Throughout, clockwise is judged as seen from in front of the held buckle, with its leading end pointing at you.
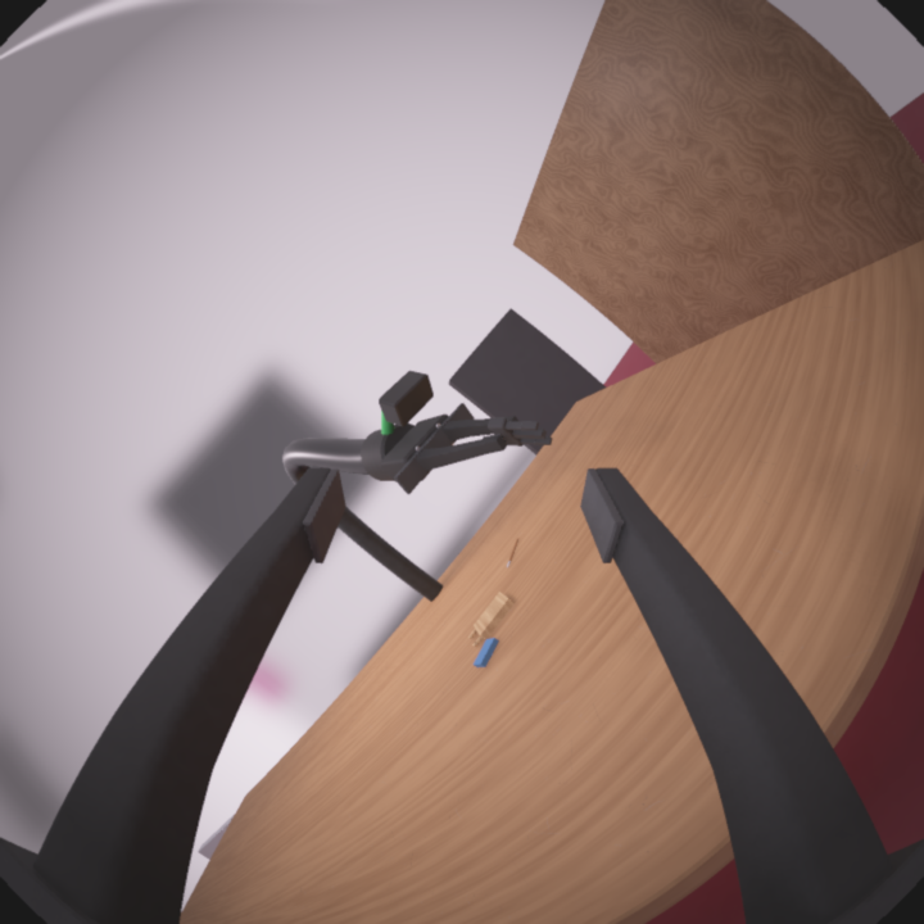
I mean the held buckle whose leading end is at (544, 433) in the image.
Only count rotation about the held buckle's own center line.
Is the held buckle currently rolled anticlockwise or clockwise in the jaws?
Anticlockwise
